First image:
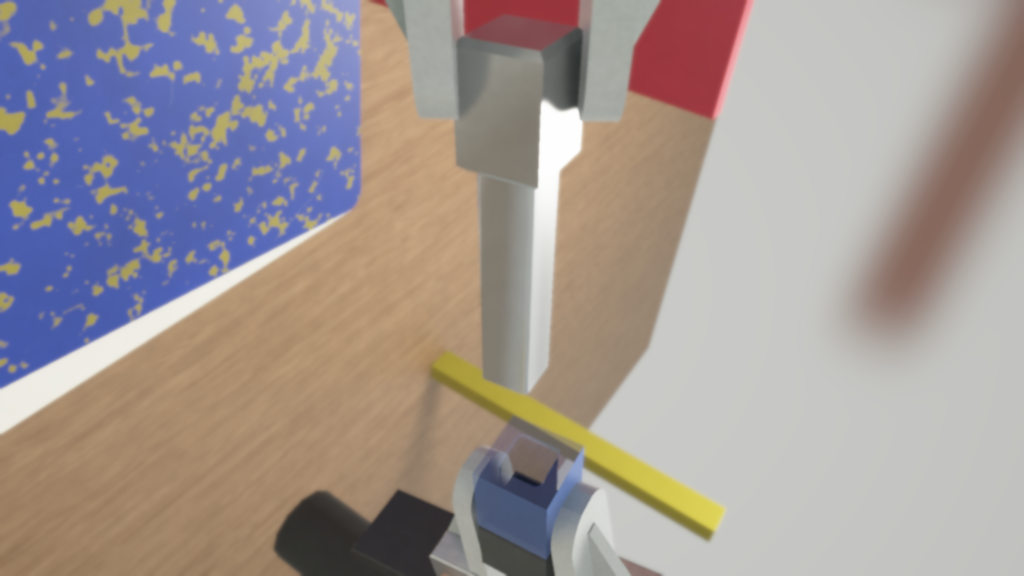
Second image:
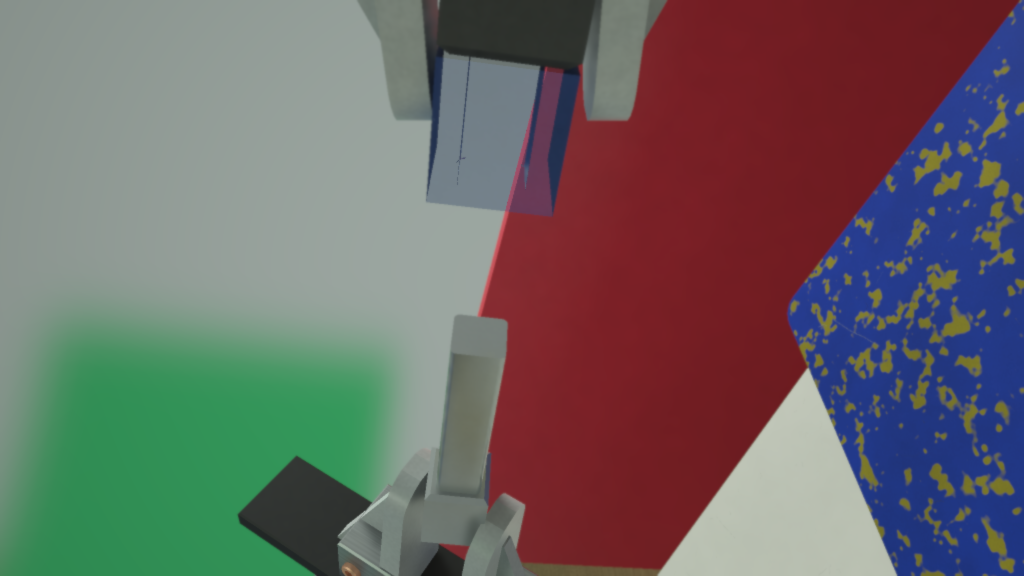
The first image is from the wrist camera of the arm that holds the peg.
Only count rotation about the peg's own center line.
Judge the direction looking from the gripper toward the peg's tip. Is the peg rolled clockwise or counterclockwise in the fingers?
Clockwise
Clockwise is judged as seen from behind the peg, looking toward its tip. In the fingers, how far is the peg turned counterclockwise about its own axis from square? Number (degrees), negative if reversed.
-28
